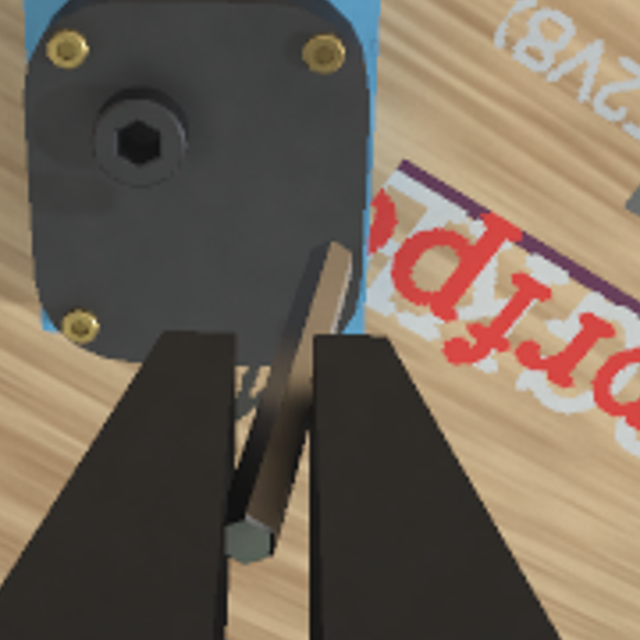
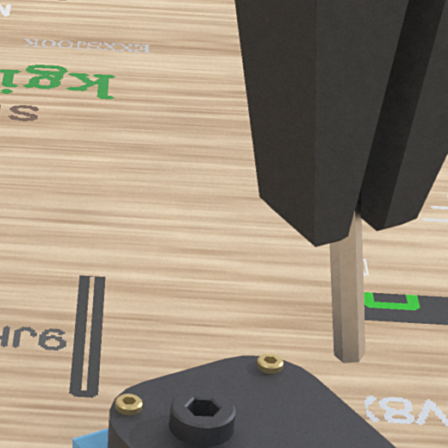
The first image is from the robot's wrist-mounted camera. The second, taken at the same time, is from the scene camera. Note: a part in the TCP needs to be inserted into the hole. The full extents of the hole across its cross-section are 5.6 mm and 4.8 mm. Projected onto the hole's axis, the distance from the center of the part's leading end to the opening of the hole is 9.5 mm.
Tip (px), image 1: (331, 260)
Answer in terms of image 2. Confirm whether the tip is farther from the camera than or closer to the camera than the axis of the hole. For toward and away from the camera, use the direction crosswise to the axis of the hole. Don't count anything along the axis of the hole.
Farther
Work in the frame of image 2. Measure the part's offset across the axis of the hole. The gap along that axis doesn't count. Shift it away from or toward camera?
Toward
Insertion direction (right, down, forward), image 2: [-0.02, 0.87, 0.48]
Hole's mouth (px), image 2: (203, 406)
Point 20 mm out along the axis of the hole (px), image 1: (117, 222)
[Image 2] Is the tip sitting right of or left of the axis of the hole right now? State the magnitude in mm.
Right, 22.7 mm
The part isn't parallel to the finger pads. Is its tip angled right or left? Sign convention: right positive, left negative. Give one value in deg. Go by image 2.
+9
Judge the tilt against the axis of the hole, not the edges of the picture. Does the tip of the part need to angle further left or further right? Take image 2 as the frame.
Further left
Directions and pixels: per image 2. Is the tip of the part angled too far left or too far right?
Too far right
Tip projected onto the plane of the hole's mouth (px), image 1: (329, 222)
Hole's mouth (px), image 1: (138, 144)
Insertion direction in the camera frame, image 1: [0.02, -0.37, 0.93]
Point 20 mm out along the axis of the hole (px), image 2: (212, 304)
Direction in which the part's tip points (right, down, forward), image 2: [0.13, 0.84, 0.53]
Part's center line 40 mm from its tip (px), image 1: (267, 470)
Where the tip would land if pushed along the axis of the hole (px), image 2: (343, 403)
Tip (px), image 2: (349, 355)
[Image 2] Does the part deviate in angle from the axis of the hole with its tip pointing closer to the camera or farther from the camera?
Farther
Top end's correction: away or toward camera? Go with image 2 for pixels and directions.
away
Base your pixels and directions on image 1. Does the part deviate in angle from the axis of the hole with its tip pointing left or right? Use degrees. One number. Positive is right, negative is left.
+9
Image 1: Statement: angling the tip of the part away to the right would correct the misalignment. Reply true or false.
false
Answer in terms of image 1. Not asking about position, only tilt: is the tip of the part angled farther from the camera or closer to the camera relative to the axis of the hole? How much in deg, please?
0°
